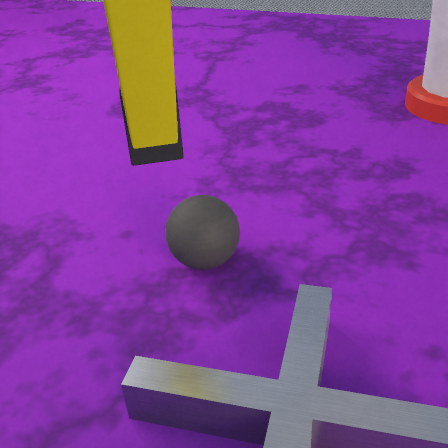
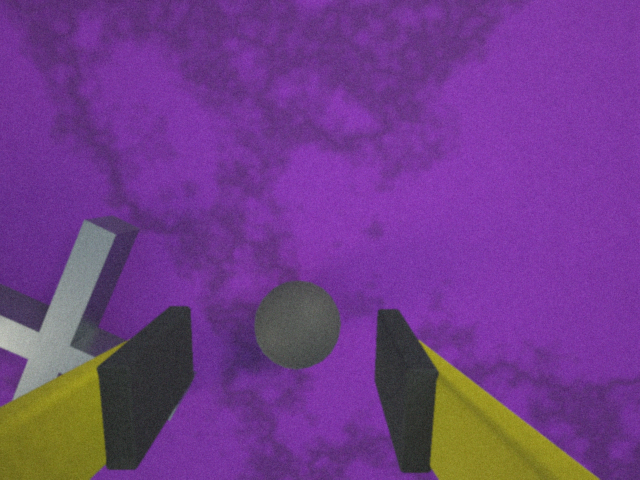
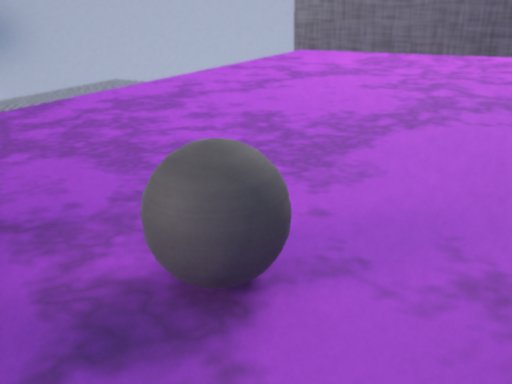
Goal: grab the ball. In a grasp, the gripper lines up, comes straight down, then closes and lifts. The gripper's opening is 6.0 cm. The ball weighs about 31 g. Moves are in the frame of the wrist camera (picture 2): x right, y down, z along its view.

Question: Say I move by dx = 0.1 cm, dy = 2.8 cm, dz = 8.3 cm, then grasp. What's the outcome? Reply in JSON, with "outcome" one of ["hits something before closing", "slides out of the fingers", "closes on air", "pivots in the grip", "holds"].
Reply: {"outcome": "holds"}

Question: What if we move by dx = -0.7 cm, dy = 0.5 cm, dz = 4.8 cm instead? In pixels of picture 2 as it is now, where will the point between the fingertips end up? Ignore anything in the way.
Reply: (280, 325)

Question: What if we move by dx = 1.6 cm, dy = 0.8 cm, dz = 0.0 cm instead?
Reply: (333, 368)
